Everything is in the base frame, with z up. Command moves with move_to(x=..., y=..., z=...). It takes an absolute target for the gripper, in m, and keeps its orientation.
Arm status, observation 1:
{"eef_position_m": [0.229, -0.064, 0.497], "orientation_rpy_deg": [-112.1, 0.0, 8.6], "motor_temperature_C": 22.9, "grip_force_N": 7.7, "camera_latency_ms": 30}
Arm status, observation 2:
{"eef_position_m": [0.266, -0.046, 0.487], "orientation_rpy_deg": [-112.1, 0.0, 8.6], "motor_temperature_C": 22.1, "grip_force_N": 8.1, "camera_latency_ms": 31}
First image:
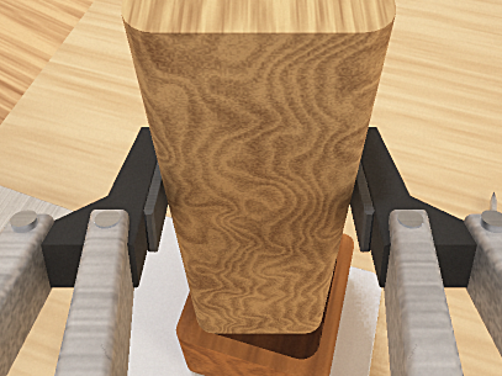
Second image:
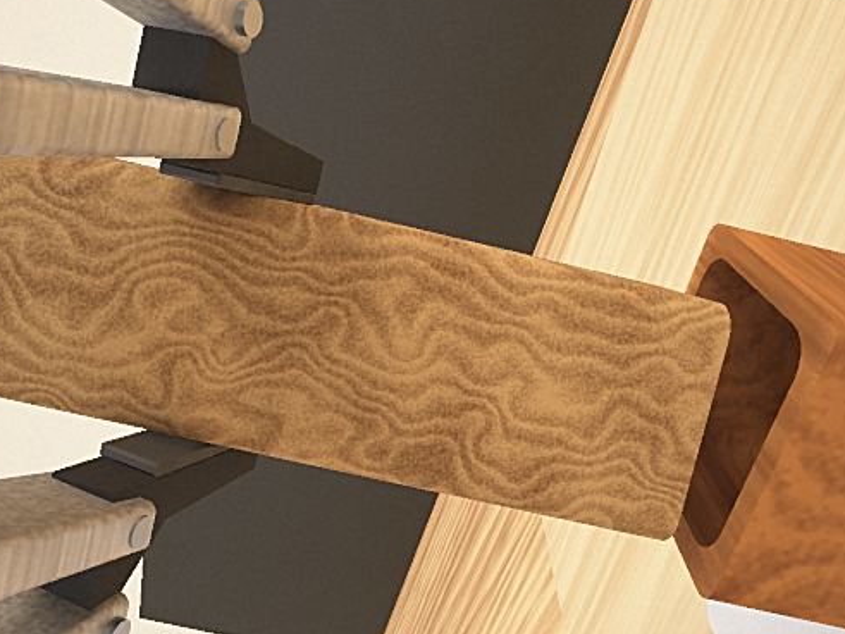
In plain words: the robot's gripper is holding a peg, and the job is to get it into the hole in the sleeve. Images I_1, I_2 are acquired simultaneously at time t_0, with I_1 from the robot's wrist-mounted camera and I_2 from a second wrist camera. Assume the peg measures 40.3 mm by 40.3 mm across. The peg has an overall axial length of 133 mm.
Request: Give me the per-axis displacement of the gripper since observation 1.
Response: [0.037, 0.018, -0.010]
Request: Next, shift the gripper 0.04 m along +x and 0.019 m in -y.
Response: move_to(x=0.306, y=-0.065, z=0.487)
